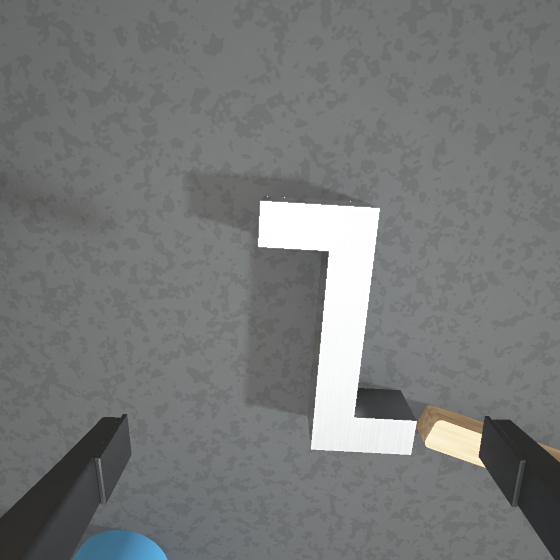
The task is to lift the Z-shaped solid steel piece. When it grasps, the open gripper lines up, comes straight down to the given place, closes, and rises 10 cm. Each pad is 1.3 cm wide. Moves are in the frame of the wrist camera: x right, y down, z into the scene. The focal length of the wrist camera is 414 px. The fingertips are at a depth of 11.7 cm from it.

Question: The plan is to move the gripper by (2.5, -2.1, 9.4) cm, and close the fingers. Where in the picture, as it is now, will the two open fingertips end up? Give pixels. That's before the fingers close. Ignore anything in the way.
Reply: (244, 325) and (440, 326)

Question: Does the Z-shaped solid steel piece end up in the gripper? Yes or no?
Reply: Yes

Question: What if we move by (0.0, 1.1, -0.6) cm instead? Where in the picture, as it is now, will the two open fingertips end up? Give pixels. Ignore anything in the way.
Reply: (122, 483) and (491, 485)

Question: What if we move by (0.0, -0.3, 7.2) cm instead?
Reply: (187, 368) and (404, 369)

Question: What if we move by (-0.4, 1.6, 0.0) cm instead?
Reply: (116, 492) and (467, 494)

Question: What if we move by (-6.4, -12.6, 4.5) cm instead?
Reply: (7, 68) and (260, 69)

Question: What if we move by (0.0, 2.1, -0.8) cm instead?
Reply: (119, 524) and (495, 526)

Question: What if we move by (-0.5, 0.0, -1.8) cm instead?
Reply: (81, 462) and (496, 465)
